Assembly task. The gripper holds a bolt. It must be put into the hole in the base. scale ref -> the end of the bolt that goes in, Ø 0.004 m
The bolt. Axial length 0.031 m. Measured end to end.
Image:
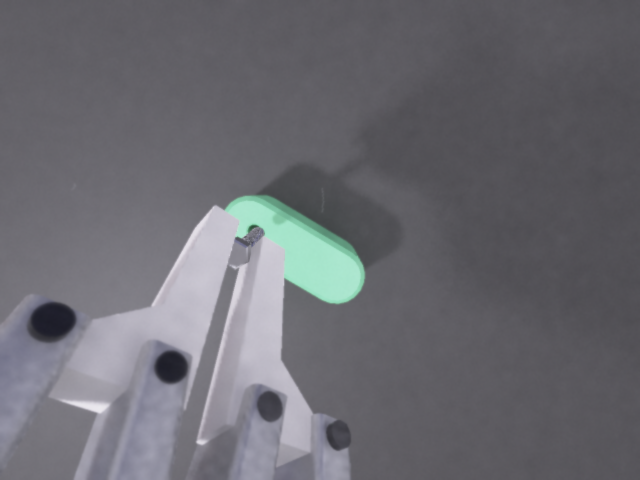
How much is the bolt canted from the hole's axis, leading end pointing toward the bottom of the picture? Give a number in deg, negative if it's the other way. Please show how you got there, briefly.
Leading end at (258, 233)
30 mm back along its center line: (234, 254)
If it were straight, that would be at (235, 247)
The difference has a component of 6.7 px toward the bottom of the picture
At about 4.37 px/mm, that's 6.7 / 4.37 = 1.5 mm
Its back end leans asin(1.5 / 30) = 3° that way, so its leading end points toward the top of the picture
Final answer: -3

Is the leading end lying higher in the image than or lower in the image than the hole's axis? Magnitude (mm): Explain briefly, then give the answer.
Leading end at (258, 233), hole at (254, 231)
Gap along the axis ≈ 8.1 mm
Pushed straight in, it lands at (263, 230)
Its miss has a component of 0.9 px toward the top of the picture
Scale that way ≈ 3.02 px/mm
Offset = 0.9 / 3.02 = 0.3 mm
Final answer: higher, 0.3 mm

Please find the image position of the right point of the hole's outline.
(260, 231)

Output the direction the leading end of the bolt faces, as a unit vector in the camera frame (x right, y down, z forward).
[0.02, -0.18, 0.98]

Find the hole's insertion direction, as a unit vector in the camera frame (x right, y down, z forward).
[0.01, -0.13, 0.99]
